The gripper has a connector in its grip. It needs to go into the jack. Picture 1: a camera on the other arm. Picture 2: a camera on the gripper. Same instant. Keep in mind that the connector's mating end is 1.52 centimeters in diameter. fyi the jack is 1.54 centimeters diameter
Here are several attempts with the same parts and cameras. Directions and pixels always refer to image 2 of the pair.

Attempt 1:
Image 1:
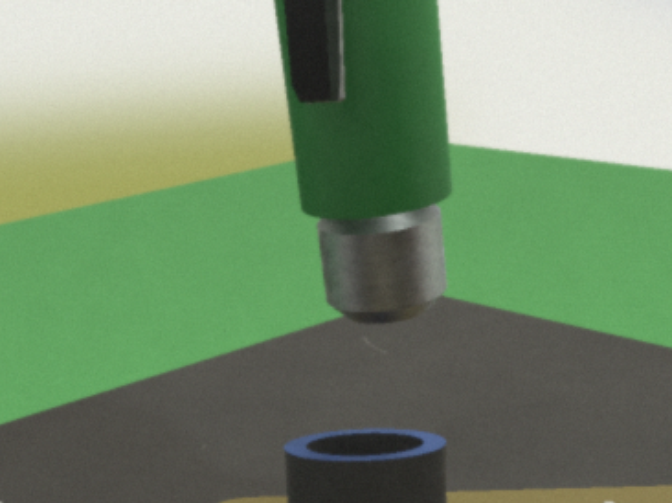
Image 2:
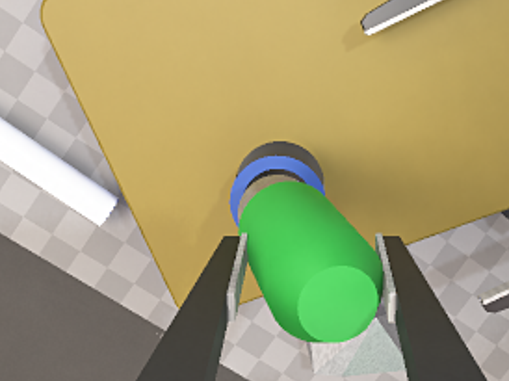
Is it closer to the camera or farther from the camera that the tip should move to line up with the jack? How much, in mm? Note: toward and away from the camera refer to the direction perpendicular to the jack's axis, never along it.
4 mm farther
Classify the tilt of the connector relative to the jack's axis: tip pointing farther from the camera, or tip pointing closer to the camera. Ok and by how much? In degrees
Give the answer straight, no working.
2° farther
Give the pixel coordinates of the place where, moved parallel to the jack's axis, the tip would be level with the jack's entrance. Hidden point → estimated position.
(277, 186)
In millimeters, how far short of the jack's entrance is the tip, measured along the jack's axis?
17 mm

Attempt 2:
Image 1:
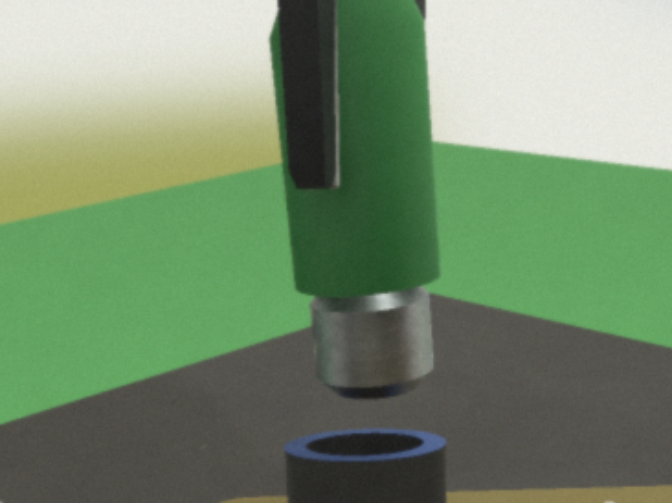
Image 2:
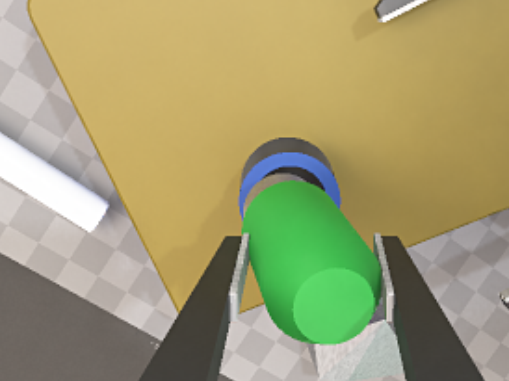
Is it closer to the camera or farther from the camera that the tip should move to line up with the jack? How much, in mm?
1 mm farther
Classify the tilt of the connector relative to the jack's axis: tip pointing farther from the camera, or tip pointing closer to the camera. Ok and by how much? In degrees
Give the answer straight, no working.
1° closer
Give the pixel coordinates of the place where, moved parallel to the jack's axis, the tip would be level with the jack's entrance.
(279, 197)
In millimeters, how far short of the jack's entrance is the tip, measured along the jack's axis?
7 mm

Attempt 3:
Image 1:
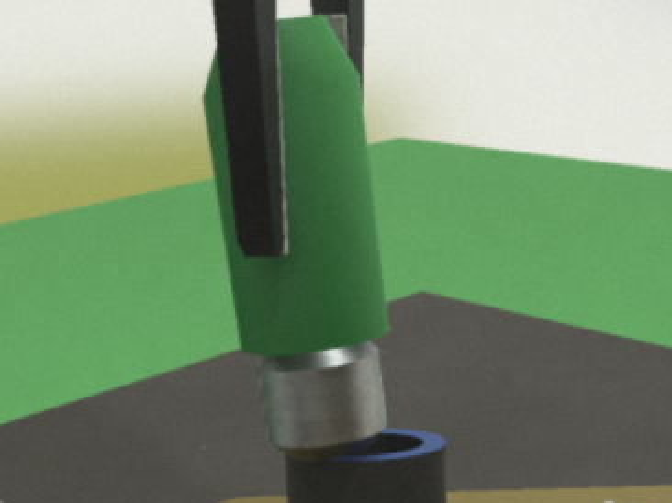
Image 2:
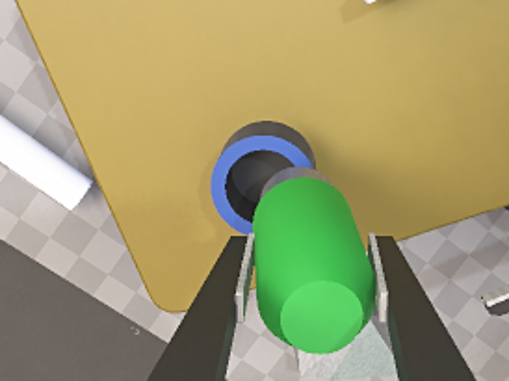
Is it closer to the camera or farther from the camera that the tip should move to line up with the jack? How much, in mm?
1 mm closer
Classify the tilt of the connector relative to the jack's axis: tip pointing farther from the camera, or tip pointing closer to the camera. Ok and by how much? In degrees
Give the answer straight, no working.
3° closer
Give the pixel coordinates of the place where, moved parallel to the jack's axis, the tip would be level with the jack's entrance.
(297, 198)
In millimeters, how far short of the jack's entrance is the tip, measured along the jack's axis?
1 mm

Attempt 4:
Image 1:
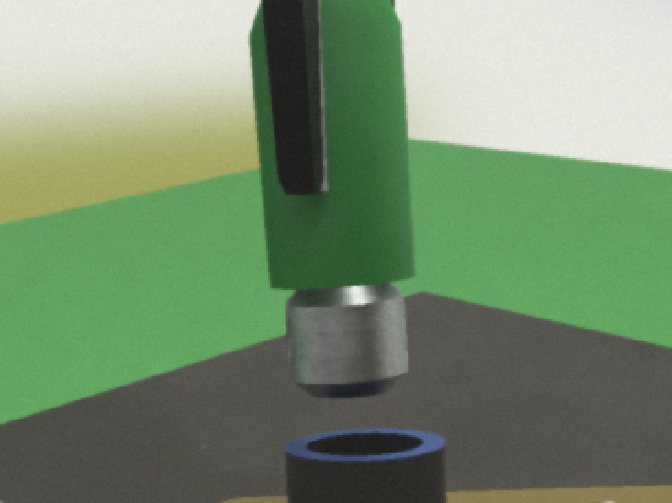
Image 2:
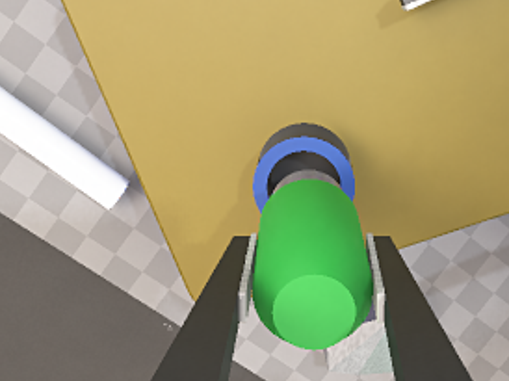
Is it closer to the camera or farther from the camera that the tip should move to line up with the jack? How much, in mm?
1 mm closer
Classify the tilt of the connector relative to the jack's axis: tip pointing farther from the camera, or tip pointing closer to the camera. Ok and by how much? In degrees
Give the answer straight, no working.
2° closer
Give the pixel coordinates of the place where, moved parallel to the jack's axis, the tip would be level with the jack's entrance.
(308, 194)
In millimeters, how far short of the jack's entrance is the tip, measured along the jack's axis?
7 mm

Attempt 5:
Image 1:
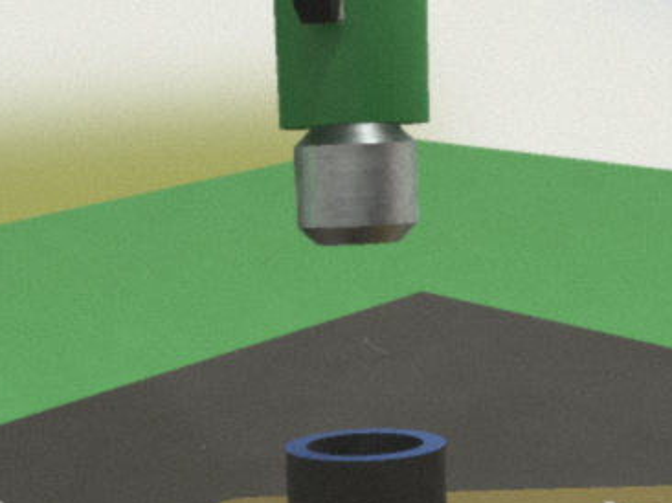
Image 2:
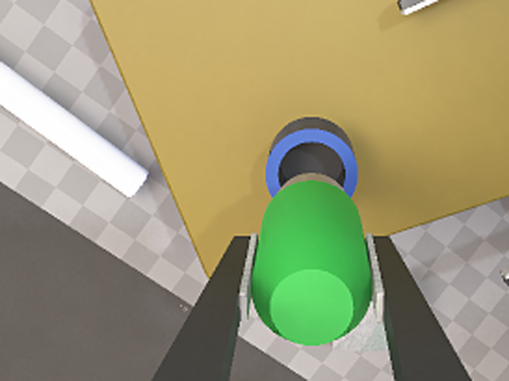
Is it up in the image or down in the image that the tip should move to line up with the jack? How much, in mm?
0 mm
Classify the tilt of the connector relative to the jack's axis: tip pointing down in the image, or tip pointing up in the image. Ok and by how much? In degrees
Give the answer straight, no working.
0°
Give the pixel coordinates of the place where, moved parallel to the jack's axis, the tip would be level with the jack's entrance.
(311, 174)
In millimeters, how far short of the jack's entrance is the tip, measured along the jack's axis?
26 mm
